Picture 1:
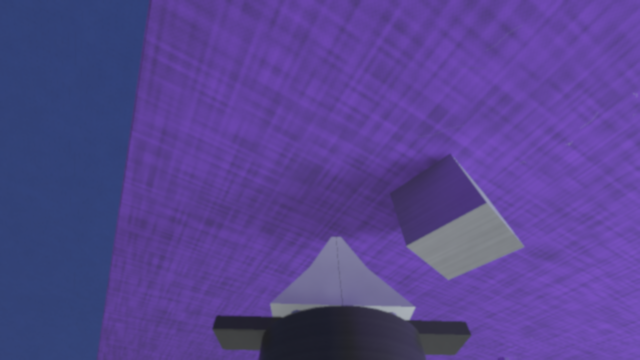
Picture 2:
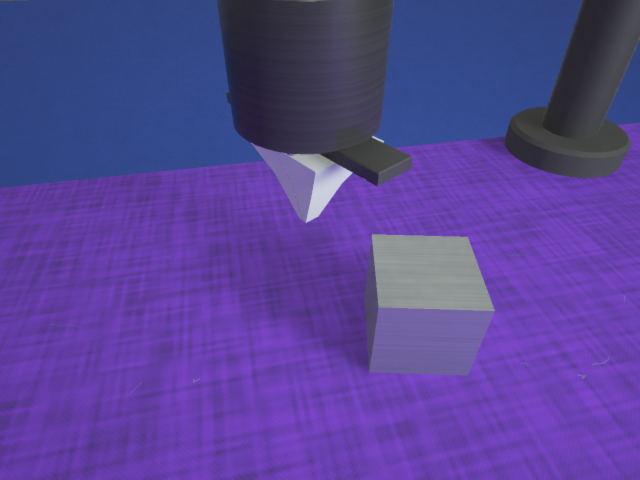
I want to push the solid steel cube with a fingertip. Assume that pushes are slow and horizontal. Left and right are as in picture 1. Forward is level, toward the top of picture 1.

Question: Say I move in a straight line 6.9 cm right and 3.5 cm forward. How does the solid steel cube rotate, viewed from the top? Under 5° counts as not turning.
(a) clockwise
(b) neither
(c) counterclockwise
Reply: a

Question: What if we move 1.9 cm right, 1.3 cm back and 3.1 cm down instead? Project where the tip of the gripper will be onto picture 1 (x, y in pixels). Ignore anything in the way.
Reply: (360, 218)

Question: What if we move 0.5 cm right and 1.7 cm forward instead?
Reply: (347, 220)
